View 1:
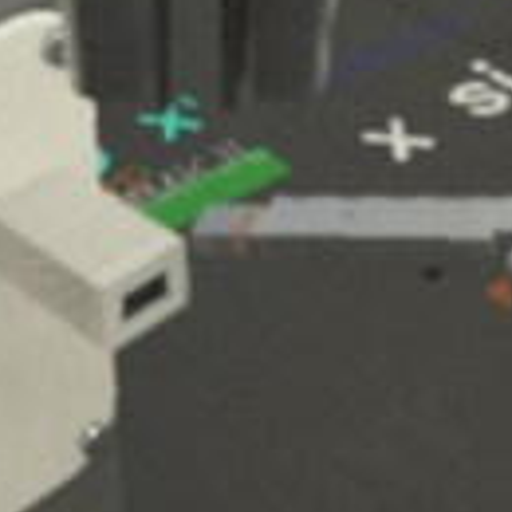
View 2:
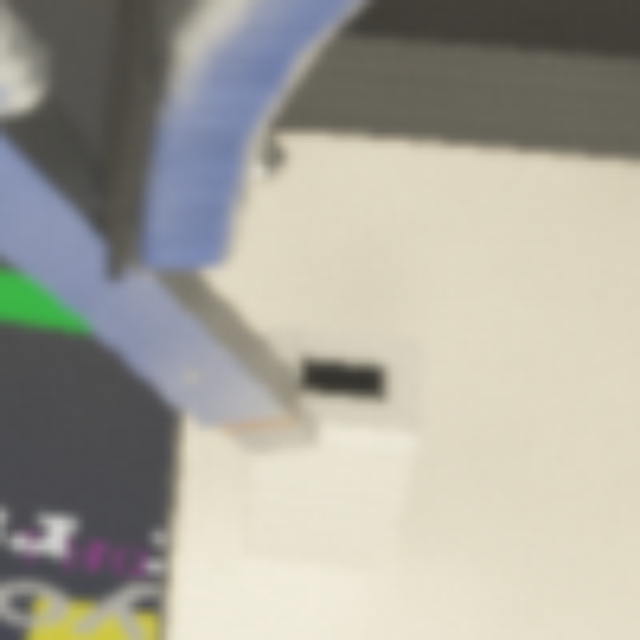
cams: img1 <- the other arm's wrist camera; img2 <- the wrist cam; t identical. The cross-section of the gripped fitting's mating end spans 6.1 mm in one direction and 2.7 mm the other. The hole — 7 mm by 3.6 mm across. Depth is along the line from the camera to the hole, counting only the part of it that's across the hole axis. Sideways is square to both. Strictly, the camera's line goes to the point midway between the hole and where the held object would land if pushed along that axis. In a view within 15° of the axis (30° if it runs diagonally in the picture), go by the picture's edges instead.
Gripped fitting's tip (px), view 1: (200, 229)
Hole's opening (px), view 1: (145, 296)
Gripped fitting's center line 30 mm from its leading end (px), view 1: (449, 233)
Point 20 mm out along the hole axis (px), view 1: (263, 375)
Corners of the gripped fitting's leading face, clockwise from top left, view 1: (207, 205), (212, 224), (193, 253), (188, 233)
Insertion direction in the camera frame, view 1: [-0.69, -0.35, 0.63]
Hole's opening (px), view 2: (342, 378)
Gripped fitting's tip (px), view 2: (285, 436)
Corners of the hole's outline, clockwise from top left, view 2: (302, 358), (383, 366), (383, 399), (301, 391)
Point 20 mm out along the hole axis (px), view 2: (370, 234)
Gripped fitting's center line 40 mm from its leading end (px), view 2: (71, 227)
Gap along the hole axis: 5 mm
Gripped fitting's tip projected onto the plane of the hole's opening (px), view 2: (279, 469)
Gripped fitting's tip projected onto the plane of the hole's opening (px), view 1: (172, 211)
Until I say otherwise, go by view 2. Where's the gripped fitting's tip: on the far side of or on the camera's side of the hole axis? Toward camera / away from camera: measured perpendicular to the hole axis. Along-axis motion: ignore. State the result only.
Camera's side
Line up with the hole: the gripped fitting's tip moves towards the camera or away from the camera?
Away
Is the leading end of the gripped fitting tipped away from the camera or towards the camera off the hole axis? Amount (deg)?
Away, 16°
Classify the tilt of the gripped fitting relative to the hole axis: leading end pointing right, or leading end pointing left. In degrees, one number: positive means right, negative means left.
24
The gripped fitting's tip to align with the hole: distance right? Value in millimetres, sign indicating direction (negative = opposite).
4
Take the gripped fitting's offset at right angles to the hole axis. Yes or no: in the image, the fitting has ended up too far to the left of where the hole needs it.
Yes
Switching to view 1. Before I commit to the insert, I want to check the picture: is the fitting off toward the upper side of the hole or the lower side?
It's off toward the upper side in the picture.
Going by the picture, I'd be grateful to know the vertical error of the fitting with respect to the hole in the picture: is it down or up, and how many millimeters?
Up, 10 mm
